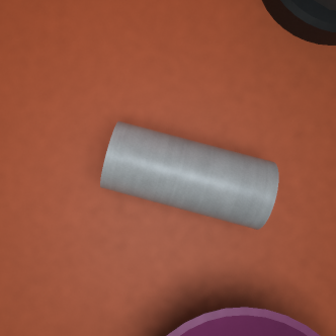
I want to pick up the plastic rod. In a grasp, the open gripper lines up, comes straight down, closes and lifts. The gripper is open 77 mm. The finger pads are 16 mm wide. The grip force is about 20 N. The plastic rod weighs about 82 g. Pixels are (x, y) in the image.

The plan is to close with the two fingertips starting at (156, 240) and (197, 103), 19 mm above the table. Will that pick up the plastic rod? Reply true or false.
true
